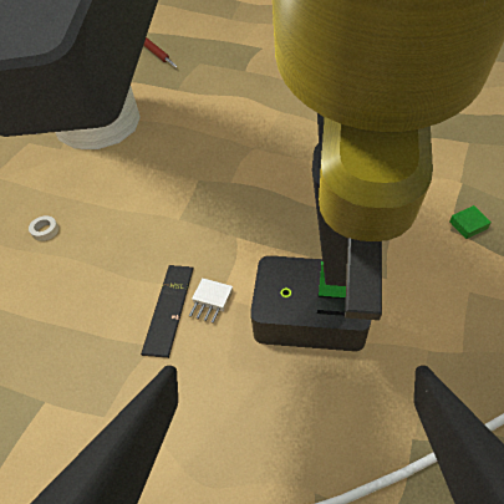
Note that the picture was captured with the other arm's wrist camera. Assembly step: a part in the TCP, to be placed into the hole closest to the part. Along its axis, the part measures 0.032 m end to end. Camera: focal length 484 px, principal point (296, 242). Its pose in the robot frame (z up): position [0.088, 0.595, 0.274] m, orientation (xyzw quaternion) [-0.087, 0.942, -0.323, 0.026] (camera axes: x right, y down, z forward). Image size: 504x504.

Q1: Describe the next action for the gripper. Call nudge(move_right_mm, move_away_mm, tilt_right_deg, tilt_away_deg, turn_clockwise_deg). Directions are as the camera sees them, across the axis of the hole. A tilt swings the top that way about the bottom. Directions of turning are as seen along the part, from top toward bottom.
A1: nudge(0.0, 0.3, 0, 0, 0)
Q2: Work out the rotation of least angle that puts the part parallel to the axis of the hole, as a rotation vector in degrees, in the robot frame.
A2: [0, 0, 0]
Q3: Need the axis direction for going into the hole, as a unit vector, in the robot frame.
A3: [0.00, 0.00, -1.00]
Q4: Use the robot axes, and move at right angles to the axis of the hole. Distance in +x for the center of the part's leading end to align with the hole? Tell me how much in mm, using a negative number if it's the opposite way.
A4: 0
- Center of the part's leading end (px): (339, 295)
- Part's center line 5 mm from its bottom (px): (339, 291)
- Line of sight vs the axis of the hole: 31.9°
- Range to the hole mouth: 29.0 cm
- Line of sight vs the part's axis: 32.0°
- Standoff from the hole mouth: 2 mm
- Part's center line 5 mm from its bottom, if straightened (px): (339, 291)
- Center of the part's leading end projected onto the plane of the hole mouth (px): (338, 297)
